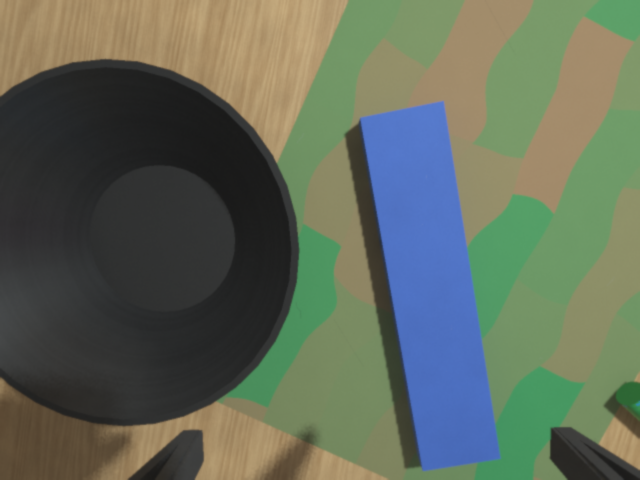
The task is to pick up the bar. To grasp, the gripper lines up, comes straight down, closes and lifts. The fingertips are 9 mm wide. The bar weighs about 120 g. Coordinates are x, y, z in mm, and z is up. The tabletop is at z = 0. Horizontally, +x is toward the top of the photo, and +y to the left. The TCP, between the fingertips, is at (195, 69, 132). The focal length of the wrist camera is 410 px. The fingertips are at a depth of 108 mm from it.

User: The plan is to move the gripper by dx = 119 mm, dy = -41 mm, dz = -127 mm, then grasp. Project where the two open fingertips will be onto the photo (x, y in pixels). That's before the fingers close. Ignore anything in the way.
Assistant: (344, 101) and (513, 95)

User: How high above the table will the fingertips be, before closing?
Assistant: 6 mm

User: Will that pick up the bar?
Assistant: No

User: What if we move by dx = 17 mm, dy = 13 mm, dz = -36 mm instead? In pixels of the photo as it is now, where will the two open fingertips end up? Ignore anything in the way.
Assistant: (198, 338) and (459, 334)

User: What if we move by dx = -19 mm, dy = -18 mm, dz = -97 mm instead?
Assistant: (300, 366) and (481, 364)

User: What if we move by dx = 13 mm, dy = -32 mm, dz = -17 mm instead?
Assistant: (322, 371) and (629, 367)

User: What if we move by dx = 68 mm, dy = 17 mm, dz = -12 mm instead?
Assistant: (151, 191) and (479, 182)
